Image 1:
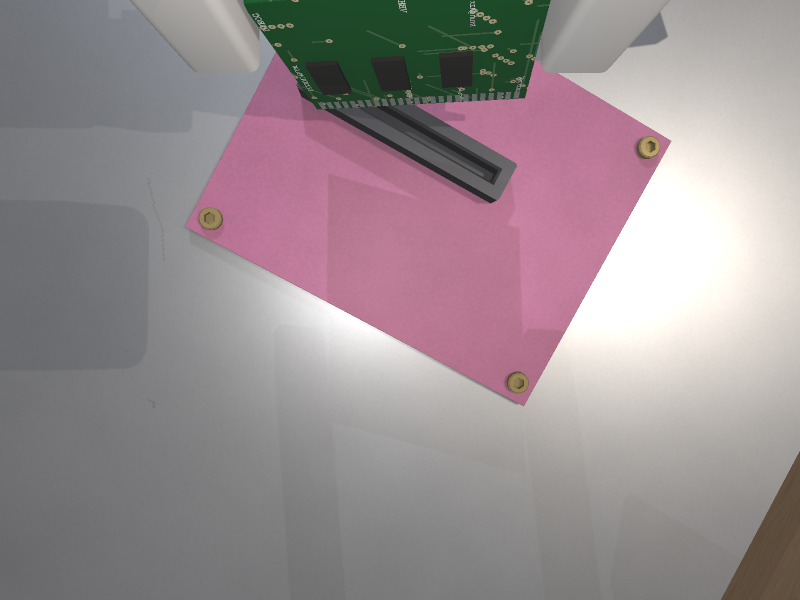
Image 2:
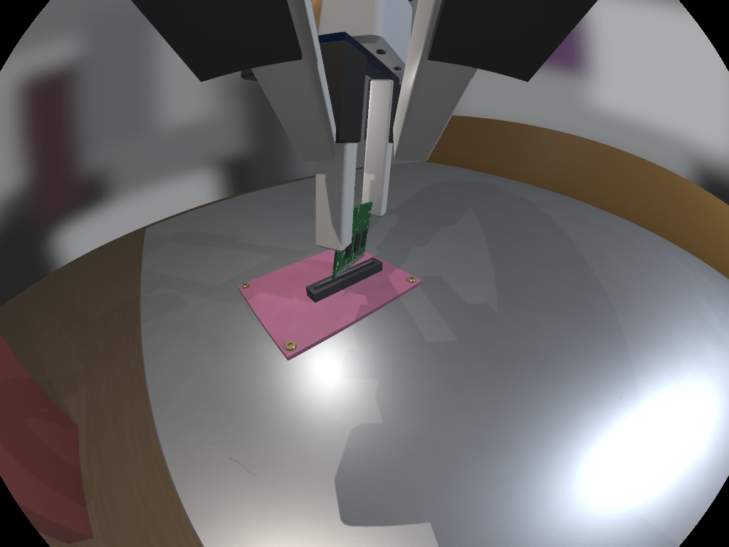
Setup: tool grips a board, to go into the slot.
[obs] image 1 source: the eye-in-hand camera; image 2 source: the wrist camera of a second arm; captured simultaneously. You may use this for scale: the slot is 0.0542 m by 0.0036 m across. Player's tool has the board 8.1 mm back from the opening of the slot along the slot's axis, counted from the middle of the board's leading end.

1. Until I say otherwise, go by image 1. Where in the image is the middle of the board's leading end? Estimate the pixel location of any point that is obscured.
x=418, y=101
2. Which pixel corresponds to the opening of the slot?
x=408, y=126
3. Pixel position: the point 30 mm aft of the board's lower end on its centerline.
x=402, y=30
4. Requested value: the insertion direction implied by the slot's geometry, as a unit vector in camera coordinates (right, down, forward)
[-0.05, -0.07, 1.00]
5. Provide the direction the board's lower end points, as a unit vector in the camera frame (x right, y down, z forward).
[0.14, 0.04, 0.99]
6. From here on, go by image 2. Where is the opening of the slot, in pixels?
x=346, y=273
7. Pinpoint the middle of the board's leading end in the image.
x=349, y=266
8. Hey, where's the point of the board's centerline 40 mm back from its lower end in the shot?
x=358, y=209
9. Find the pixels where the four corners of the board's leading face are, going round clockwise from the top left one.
x=332, y=278, x=361, y=255, x=363, y=256, x=334, y=279
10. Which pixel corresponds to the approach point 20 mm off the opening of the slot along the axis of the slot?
x=345, y=248
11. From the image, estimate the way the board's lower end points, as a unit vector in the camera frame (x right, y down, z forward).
[-0.15, 0.90, 0.40]
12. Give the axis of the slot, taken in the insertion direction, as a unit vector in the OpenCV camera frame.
[0.01, 0.85, 0.53]
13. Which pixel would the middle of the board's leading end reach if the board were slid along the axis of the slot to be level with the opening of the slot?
x=350, y=276
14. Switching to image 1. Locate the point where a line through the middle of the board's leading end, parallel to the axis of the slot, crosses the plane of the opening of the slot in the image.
x=415, y=111
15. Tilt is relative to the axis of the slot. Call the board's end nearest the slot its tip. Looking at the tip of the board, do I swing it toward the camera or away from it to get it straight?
Away
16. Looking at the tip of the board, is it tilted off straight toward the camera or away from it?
Toward
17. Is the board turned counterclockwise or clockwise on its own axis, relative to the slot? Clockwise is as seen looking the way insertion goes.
counterclockwise
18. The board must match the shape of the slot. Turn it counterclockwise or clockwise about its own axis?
clockwise
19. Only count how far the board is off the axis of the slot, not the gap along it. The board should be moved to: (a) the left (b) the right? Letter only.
a
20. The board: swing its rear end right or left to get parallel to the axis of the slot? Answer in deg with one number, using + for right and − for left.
12
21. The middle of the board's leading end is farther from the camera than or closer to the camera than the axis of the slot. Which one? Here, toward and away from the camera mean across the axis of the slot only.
farther
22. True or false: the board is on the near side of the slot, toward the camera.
False
